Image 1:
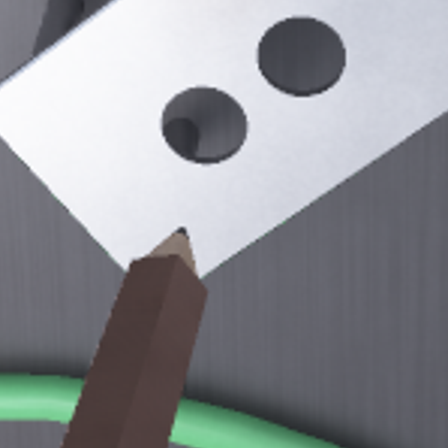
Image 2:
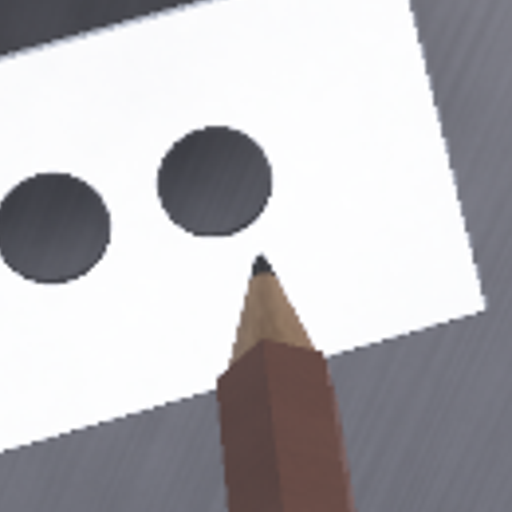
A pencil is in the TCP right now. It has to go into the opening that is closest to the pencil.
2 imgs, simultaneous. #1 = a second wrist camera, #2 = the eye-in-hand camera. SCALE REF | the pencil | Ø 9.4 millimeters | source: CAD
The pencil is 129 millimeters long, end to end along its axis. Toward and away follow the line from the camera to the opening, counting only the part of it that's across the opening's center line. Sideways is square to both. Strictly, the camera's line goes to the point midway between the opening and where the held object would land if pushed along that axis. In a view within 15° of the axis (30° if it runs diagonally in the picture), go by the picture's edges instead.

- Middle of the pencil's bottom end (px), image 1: (182,230)
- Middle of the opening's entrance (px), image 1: (204,125)
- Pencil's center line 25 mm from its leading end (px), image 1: (156,311)
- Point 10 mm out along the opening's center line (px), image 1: (198,166)
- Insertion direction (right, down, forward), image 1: [0.15, -0.37, 0.92]
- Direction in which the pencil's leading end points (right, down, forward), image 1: [0.19, -0.17, 0.97]
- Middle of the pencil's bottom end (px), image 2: (260,258)
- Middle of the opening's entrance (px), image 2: (215,182)
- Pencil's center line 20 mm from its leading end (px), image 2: (276,388)
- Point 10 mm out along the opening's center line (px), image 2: (227,214)
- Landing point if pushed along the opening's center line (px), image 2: (227,180)
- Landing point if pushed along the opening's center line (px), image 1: (196,130)

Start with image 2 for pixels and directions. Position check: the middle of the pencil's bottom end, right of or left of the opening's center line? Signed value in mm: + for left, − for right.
-1

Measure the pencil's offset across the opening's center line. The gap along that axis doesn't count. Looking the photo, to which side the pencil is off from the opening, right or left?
Right

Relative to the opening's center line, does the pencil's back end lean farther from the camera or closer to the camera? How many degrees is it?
9° farther

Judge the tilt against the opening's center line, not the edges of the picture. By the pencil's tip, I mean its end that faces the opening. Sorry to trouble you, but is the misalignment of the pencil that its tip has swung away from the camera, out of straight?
No

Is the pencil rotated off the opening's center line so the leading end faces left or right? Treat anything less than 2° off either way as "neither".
Right

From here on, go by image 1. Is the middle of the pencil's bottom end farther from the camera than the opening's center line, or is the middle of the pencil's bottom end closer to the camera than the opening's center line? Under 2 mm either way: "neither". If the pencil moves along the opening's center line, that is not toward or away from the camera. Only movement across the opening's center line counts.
neither
